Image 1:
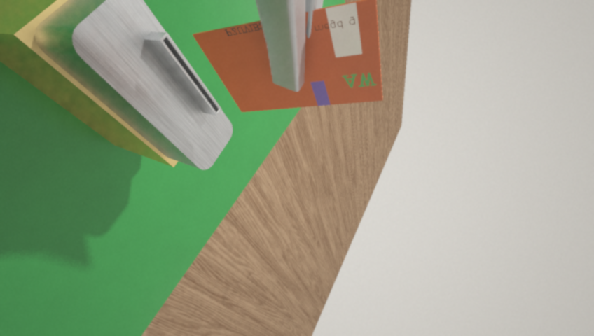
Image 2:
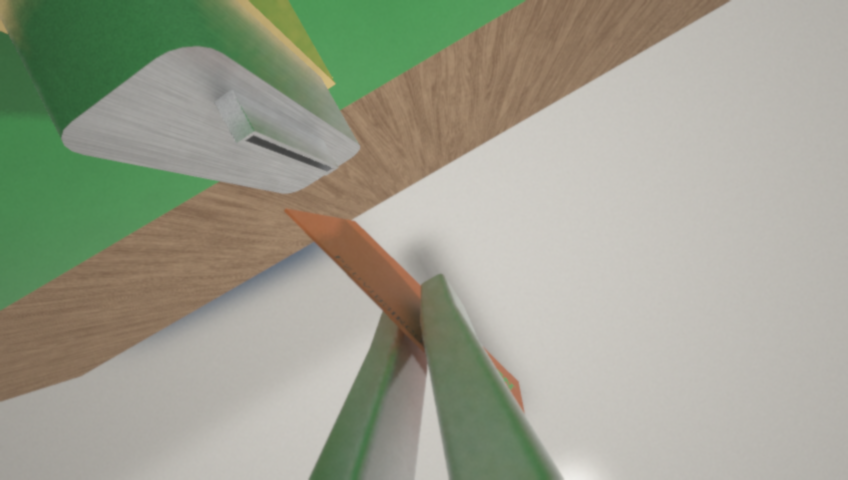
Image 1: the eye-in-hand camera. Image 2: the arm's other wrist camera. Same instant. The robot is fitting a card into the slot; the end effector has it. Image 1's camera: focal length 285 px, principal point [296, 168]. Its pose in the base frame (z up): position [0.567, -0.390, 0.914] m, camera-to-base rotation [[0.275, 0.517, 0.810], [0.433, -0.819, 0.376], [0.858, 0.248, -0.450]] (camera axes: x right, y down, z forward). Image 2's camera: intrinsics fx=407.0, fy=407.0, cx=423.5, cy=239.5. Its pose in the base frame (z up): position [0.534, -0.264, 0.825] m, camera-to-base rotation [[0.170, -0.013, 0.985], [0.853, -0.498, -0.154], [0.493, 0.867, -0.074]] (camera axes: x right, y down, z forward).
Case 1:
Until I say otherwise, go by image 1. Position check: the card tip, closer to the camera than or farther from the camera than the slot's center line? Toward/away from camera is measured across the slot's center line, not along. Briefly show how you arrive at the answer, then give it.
Image 1: tip at [220, 78], slot at [195, 79]
Image 2: tip at [326, 216], slot at [298, 158]
Let g be the gap along the axis, d the offset away from image 1's camera, and s the offset downward in image 1
s ≈ -2.9 mm
In image 1 it looks 13.1 mm out along the axis: 0.66 g + 0.75 d + 0.01 s = 13.1
In image 2 it looks 20.1 mm out along the axis: 0.93 g + 0.19 d + 0.33 s = 20.1
Solving: g = 23.2 mm, d = -2.9 mm
So: closer

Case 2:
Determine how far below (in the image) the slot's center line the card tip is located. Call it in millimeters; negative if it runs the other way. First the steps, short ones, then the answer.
Tip at [220, 78], slot at [195, 79]
Gap along the axis ≈ 23.2 mm
Pushed straight in, it lands at [191, 74]
Its miss has a component of 5.0 px up in the image
Scale that way ≈ 1.72 px/mm
Offset = 5.0 / 1.72 = 2.9 mm
So: -2.9

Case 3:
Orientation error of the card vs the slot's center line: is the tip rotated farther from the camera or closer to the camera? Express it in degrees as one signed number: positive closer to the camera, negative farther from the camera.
11

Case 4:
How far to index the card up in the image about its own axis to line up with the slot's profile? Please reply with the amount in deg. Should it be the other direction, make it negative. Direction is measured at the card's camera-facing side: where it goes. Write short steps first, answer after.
Across its tip, its midline runs from [194, 37] to [240, 110]
Matched to the slot, that would run from [193, 37] to [240, 109]
So it's rolled about 1° up in the image
So: -1

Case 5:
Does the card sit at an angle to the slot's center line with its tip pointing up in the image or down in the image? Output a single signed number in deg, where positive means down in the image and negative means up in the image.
13

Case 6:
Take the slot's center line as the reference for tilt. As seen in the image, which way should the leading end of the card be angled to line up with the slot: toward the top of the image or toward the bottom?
top
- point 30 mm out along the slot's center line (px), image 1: [232, 85]
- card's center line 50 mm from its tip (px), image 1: [305, 67]
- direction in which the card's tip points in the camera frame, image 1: [-0.94, 0.01, 0.34]
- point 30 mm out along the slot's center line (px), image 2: [340, 234]
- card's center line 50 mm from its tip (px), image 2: [436, 326]
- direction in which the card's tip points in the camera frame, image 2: [-0.71, -0.69, 0.13]
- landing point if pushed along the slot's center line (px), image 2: [292, 155]

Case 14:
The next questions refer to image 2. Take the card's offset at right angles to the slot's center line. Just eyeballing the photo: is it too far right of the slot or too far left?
It's too far left.

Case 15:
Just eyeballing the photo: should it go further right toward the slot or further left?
It should go further right.

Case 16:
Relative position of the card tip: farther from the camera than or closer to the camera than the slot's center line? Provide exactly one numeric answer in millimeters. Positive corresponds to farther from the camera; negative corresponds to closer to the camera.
-3.9

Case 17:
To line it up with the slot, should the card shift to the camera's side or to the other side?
the other side
